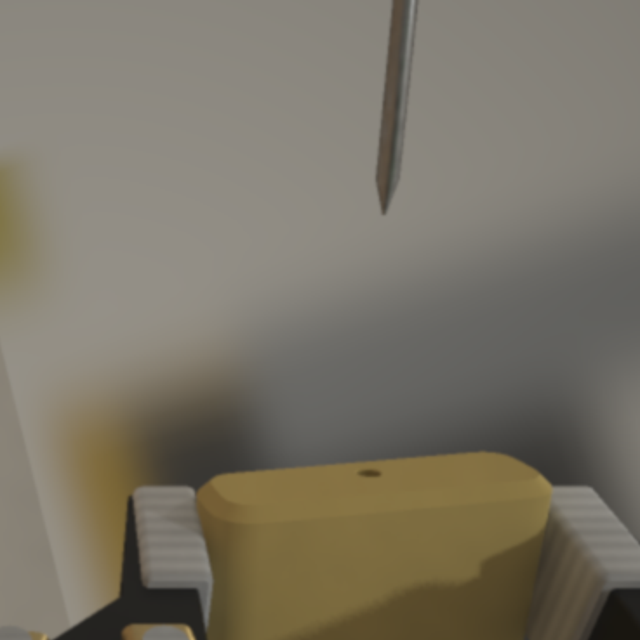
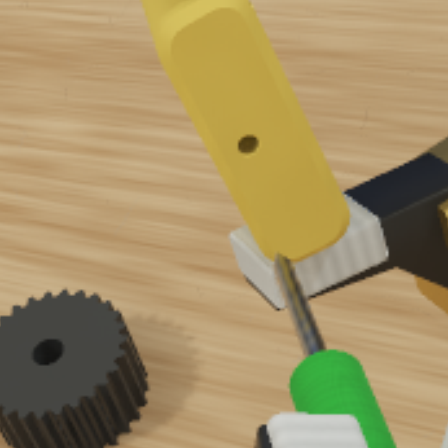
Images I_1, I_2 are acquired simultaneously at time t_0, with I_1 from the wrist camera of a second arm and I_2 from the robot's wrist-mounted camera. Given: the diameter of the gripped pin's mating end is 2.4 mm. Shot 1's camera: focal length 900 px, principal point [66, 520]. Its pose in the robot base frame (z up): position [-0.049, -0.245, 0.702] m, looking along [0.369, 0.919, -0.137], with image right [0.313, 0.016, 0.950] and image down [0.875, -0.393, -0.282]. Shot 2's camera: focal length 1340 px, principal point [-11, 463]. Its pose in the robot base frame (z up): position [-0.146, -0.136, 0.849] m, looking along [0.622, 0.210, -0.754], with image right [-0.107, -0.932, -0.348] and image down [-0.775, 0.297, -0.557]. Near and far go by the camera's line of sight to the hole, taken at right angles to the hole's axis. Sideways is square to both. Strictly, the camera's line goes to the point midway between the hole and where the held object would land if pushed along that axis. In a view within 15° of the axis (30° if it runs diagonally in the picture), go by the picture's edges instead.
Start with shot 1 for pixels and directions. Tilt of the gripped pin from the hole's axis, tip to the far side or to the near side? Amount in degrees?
0°
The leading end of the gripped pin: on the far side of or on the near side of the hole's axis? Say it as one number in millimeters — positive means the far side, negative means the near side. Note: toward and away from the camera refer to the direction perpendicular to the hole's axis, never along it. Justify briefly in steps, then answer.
Shot 1: tip at [383, 215], hole at [368, 472]
Shot 2: tip at [277, 253], hole at [248, 145]
Let g be the gap along the axis, d the offset away from shot 1's camera, and s the offset to the right in shot 1
s ≈ -1.2 mm
In shot 1 it looks 28.0 mm out along the axis: 0.94 g + 0.34 d = 28.0
In shot 2 it looks -1.6 mm across the axis (right is positive): -0.92 d + 0.39 s = -1.6
Solving: g = 29.3 mm, d = 1.2 mm
Answer: 1.2
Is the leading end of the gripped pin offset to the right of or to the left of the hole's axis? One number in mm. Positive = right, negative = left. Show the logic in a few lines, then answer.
Tip at [383, 215], hole at [368, 472]
Gap along the axis ≈ 29.3 mm
Pushed straight in, it lands at [358, 468]
Its miss has a component of 10.6 px left
Scale that way ≈ 8.72 px/mm
Offset = 10.6 / 8.72 = 1.2 mm
Answer: -1.2
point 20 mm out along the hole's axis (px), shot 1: [386, 303]
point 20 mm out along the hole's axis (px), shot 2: [274, 209]
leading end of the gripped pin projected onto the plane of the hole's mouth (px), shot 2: [239, 154]
